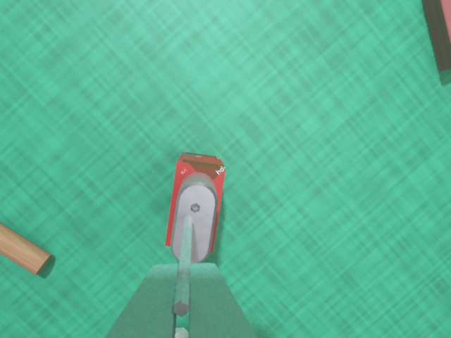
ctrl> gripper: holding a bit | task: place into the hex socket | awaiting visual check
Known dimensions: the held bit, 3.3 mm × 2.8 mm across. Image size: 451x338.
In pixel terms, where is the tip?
(188, 219)

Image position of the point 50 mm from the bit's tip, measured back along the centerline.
(185, 264)

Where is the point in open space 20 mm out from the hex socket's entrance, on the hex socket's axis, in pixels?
(194, 220)

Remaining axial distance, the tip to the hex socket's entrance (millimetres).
Hard to tell when looking along the axis: probably 0 to 16 mm. A look from the side would help.

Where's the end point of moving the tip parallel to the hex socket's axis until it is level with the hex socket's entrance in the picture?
(189, 214)

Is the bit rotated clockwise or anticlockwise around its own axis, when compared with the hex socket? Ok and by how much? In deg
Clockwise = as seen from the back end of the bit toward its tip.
Unclear from this view: probably between 10 degrees clockwise and 20 degrees anticlockwise. I'd look again from closer, or from another side.

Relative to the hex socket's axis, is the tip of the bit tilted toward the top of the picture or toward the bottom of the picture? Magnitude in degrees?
down, 1 degree

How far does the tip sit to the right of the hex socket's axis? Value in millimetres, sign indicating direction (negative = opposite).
-2

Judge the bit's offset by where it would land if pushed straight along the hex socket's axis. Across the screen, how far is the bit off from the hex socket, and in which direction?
2 mm to the left

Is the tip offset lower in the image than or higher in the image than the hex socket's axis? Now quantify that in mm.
lower, 3 mm

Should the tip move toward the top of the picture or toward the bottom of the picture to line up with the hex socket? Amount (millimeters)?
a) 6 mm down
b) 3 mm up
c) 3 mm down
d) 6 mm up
b
